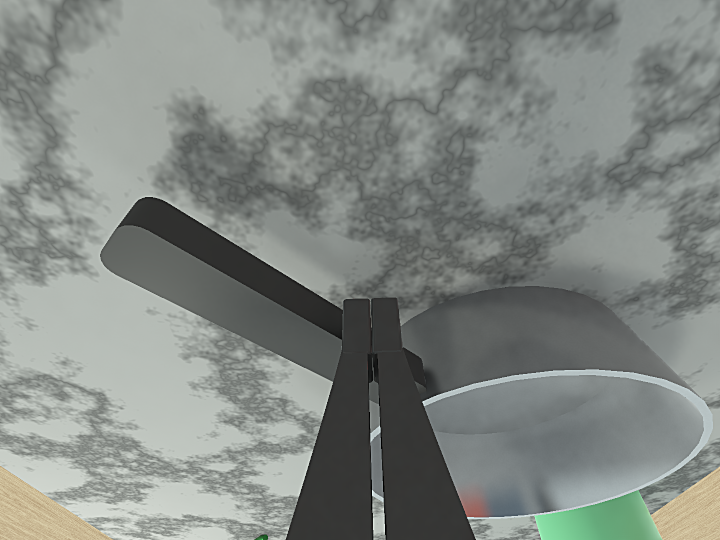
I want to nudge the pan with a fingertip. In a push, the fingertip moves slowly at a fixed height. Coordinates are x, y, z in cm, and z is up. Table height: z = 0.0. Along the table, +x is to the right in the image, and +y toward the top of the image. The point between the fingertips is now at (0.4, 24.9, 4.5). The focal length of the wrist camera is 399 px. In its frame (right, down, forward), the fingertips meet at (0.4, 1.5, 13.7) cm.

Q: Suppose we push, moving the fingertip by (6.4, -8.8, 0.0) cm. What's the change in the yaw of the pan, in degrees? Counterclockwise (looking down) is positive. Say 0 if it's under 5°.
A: 0

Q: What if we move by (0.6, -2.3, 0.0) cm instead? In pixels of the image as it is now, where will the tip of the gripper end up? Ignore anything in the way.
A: (385, 354)

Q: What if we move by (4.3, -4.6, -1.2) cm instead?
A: (464, 360)

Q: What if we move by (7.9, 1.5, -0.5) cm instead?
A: (610, 270)

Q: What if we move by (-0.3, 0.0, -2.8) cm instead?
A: (360, 260)

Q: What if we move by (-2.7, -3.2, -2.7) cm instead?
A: (306, 316)

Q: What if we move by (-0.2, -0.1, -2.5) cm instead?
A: (363, 266)

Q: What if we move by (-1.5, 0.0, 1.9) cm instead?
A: (324, 360)

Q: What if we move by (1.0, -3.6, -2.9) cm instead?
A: (389, 317)
